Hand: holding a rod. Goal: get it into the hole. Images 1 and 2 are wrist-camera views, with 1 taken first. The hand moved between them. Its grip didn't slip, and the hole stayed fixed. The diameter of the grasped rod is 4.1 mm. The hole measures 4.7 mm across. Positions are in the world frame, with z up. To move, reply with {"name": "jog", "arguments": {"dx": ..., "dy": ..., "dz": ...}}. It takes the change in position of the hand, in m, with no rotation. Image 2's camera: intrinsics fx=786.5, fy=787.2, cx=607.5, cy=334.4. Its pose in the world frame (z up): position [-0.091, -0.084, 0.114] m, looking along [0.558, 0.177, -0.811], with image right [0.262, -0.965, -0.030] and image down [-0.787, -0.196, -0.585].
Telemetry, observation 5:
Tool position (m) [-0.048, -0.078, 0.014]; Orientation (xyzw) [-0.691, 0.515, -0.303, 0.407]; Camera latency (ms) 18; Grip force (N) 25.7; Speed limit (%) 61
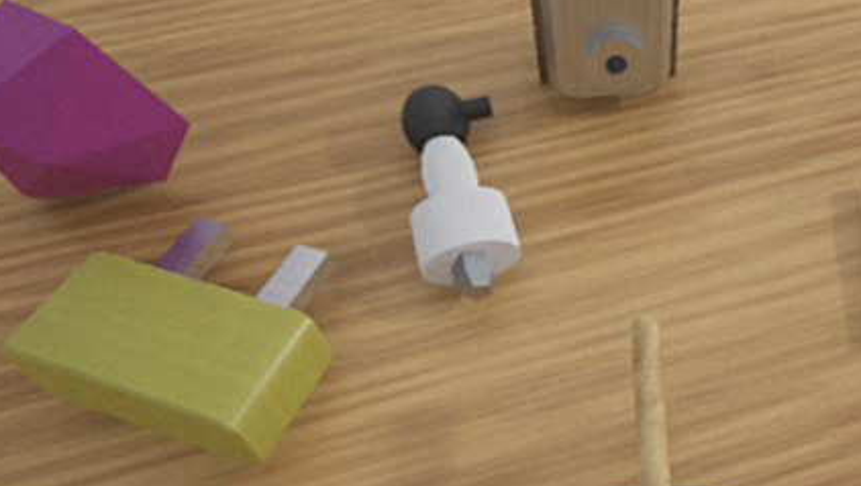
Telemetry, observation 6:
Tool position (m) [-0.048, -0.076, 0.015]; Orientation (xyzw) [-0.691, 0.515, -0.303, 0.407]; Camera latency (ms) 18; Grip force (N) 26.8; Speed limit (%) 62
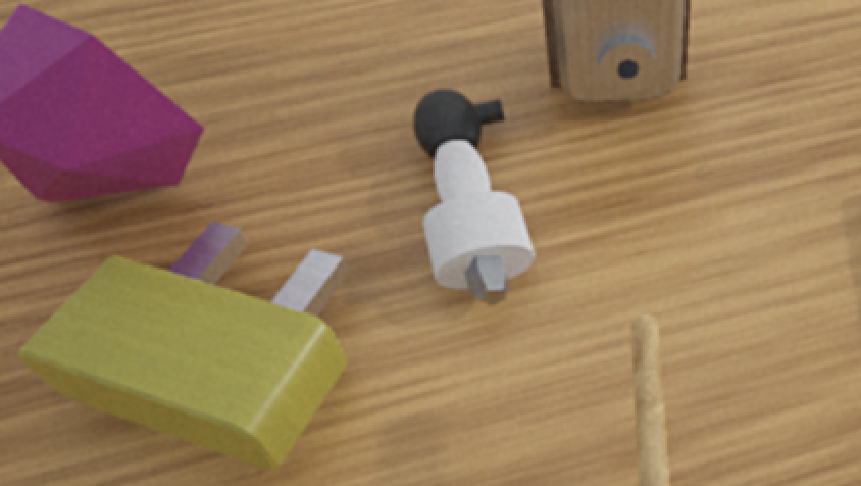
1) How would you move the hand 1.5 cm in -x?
{"name": "jog", "arguments": {"dx": -0.015, "dy": 0.000, "dz": 0.000}}

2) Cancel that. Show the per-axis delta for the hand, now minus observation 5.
[0.000, 0.002, 0.001]
